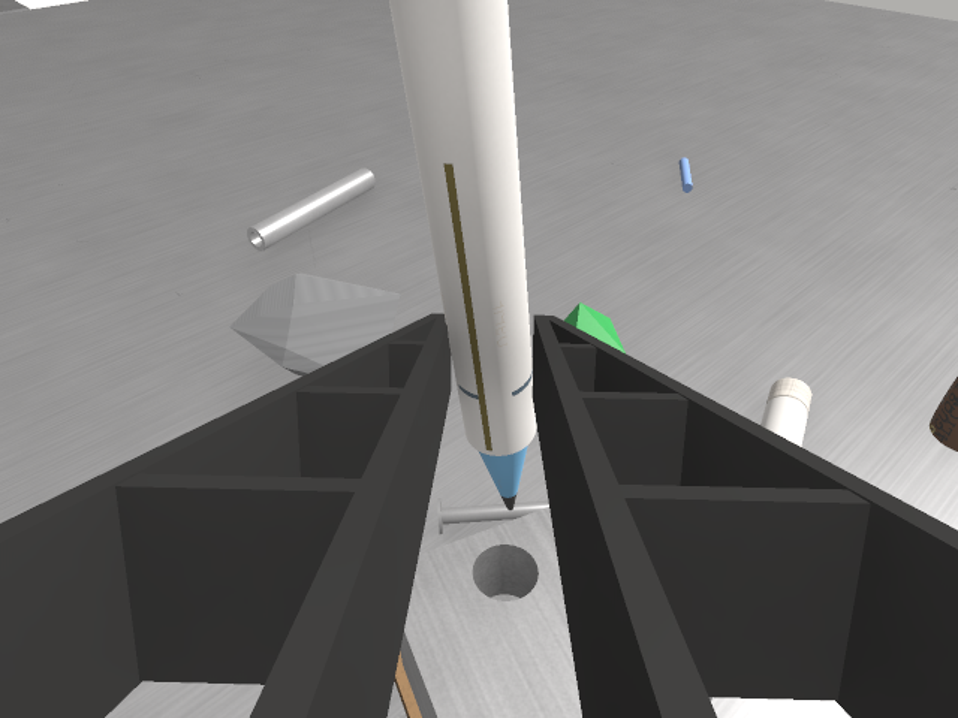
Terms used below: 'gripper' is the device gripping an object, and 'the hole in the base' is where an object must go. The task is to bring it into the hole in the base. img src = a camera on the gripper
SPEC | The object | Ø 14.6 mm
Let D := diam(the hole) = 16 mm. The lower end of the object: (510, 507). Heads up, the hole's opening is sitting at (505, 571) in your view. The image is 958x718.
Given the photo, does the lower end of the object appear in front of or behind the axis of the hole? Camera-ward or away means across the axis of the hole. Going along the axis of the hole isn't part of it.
behind
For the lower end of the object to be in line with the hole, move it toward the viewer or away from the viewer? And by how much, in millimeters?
toward, 5 mm
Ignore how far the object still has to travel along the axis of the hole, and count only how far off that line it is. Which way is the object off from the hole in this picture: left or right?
right
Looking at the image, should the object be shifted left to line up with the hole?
Yes
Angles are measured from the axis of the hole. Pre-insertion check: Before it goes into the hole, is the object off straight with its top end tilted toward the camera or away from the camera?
Its top end is tilted 5.4° toward the camera.
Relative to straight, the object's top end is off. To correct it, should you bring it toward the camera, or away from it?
away
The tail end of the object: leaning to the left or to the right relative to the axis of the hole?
left
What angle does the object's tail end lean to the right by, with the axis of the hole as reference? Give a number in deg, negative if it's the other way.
-4.5
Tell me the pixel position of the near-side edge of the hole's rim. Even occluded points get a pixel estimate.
(505, 601)
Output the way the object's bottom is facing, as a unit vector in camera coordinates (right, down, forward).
[0.10, 0.72, 0.69]
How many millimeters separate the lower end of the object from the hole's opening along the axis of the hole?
18 mm
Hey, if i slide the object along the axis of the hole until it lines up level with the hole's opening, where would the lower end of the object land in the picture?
(509, 554)
